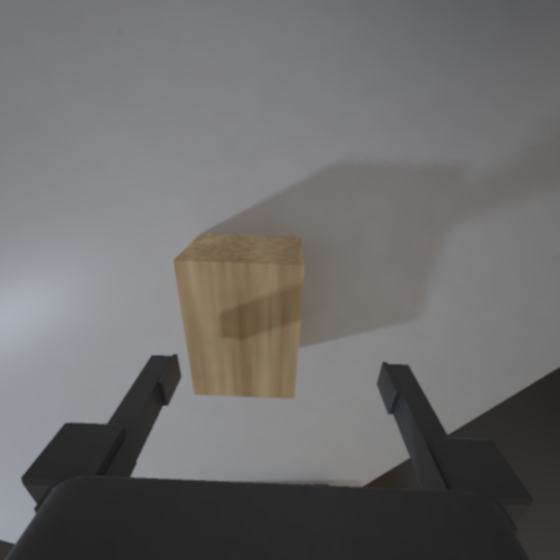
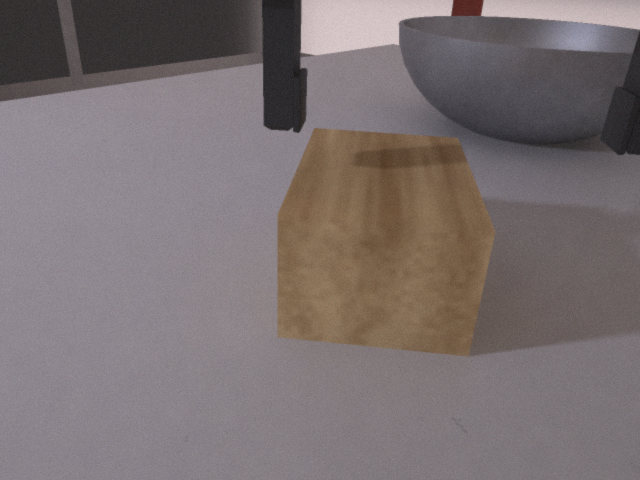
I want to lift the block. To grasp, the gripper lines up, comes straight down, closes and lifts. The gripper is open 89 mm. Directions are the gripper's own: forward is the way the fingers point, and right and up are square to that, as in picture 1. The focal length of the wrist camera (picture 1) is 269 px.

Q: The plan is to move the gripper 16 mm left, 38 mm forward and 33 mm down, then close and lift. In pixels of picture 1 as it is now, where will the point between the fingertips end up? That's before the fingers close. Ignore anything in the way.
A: (253, 362)

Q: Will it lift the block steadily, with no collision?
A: Yes.

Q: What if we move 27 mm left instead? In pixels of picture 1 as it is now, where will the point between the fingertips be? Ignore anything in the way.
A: (217, 366)

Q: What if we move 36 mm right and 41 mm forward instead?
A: (342, 319)

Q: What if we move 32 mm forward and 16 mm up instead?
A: (282, 301)
